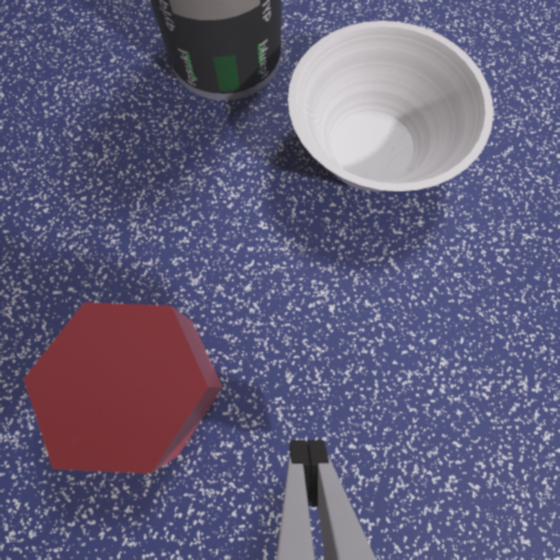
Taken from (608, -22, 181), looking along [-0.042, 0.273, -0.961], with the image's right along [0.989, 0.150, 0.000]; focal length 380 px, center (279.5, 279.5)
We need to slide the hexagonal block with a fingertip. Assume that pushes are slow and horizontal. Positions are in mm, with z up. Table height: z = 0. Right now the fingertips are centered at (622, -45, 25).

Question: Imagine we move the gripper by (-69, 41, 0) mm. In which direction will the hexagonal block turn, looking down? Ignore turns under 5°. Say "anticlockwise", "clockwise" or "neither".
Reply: anticlockwise

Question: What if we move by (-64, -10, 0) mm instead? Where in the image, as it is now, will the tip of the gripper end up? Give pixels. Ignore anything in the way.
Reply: (135, 458)
